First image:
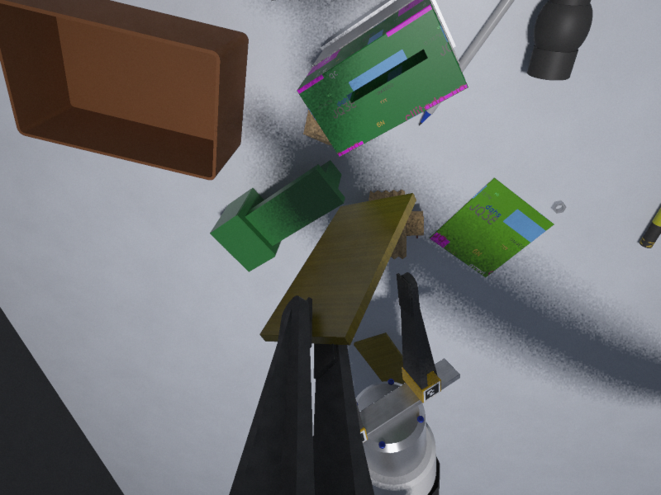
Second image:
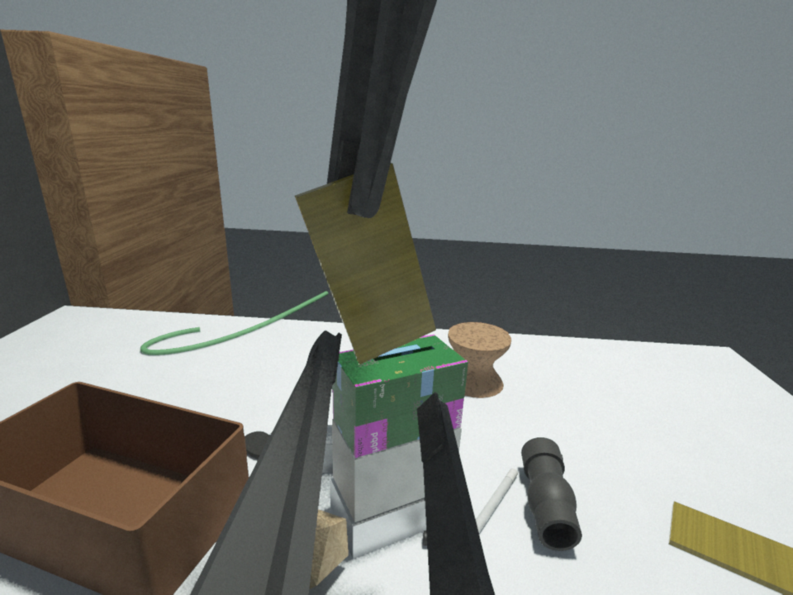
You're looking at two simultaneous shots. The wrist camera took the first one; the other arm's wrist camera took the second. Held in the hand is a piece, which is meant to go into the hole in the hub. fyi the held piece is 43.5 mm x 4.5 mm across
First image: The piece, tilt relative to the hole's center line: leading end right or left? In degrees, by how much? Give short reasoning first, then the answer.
Leading end at [376, 203]
50 mm back along its center line: [339, 270]
If it were straight, that would be at [370, 261]
The difference has a component of 30.2 px left
At about 2.31 px/mm, that's 30.2 / 2.31 = 13.1 mm
Its back end leans asin(13.1 / 50) = 15° that way, so its leading end points right
Final answer: right, 15°
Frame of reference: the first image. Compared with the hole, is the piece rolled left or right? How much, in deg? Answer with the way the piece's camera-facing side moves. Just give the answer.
right, 6°
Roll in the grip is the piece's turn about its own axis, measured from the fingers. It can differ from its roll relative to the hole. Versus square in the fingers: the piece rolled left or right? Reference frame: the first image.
right
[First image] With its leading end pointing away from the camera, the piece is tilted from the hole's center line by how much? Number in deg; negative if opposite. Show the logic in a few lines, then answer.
Leading end at [376, 203]
50 mm back along its center line: [339, 270]
If it were straight, that would be at [370, 261]
The difference has a component of 16.2 px away from the camera
At about 1.81 px/mm, that's 16.2 / 1.81 = 9.0 mm
Its back end leans asin(9.0 / 50) = 10° that way, so its leading end points toward the camera
Final answer: -10
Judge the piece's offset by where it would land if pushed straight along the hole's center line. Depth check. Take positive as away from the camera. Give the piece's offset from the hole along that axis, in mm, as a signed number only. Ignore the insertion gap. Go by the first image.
+53.9
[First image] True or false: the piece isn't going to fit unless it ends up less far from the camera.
True
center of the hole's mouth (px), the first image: [385, 77]
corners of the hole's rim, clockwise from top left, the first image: [346, 95], [423, 48], [428, 58], [351, 103]
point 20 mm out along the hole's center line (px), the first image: [384, 88]
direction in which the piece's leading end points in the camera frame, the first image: [0.40, -0.66, 0.63]
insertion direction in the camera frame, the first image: [0.14, -0.58, 0.80]
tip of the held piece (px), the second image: [397, 345]
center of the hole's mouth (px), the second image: [404, 353]
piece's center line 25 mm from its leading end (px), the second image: [384, 305]
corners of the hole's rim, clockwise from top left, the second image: [372, 357], [431, 345], [435, 348], [375, 361]
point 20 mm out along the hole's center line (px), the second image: [405, 325]
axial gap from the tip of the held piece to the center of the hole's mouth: 33.7 mm
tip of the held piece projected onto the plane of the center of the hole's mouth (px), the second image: [394, 400]
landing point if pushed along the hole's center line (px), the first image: [379, 174]
